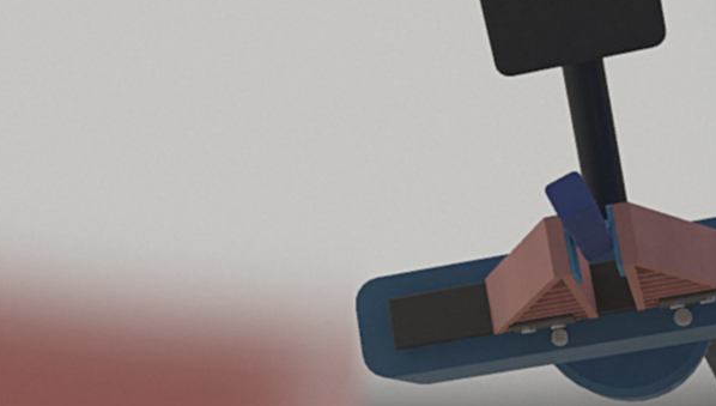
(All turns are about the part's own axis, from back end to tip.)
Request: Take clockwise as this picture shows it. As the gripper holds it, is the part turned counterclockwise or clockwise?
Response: Counterclockwise

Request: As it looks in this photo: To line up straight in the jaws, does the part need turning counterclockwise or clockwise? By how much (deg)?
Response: Clockwise, 18 deg
